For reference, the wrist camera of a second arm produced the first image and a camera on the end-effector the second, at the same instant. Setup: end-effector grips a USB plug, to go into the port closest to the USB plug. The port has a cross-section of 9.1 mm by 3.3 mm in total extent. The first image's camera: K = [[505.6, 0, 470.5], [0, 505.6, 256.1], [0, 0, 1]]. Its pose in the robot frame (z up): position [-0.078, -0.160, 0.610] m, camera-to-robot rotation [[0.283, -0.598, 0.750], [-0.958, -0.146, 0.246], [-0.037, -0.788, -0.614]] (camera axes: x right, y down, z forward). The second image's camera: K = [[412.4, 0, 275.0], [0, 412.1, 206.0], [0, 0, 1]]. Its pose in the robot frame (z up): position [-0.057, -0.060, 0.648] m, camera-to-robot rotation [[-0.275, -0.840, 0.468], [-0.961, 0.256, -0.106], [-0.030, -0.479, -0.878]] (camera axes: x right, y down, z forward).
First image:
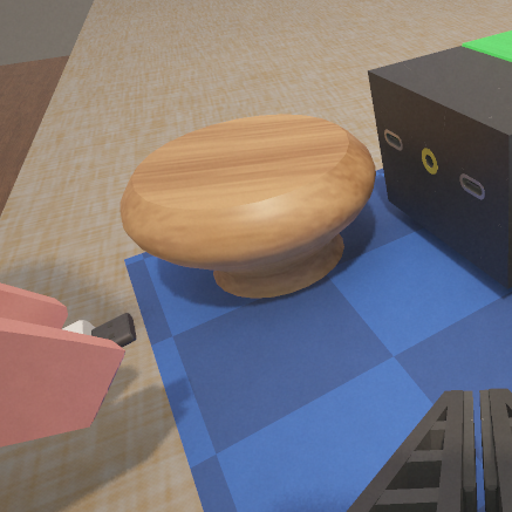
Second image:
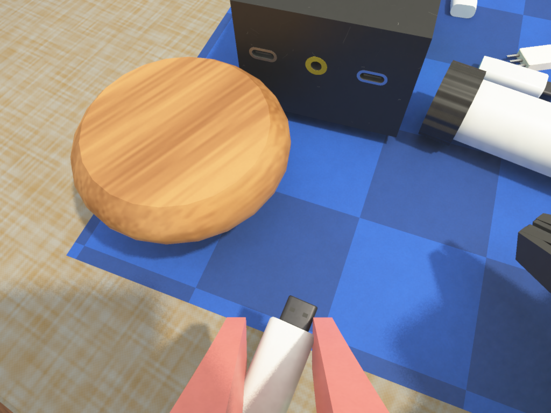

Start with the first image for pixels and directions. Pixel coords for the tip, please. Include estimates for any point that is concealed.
(131, 325)

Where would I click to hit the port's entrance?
(472, 186)

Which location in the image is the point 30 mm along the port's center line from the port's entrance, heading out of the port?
(382, 226)

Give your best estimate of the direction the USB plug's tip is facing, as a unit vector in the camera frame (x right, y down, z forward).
[0.82, -0.48, 0.31]

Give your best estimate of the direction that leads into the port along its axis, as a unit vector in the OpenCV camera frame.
[0.78, -0.41, 0.48]

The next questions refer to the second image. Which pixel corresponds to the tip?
(303, 301)

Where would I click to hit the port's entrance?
(372, 77)

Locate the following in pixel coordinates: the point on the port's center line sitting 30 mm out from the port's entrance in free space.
(352, 140)

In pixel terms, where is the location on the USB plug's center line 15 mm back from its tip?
(281, 355)

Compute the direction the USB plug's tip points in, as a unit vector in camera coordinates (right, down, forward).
[0.40, -0.87, 0.28]

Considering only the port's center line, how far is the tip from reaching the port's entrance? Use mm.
88 mm

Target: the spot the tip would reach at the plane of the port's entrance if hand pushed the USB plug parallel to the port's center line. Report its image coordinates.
(373, 72)

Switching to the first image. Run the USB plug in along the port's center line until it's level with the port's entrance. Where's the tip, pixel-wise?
(472, 178)

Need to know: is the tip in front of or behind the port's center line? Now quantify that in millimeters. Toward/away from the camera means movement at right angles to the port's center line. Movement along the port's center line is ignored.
in front, 2 mm

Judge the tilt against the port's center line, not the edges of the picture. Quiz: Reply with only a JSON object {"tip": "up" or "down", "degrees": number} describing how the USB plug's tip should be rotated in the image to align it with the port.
{"tip": "down", "degrees": 4}

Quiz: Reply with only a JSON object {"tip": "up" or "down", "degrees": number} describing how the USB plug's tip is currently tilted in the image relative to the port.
{"tip": "up", "degrees": 4}

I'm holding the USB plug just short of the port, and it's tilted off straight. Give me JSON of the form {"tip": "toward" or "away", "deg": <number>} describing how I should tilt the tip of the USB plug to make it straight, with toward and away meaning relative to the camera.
{"tip": "away", "deg": 10}

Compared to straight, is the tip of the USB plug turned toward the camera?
Yes
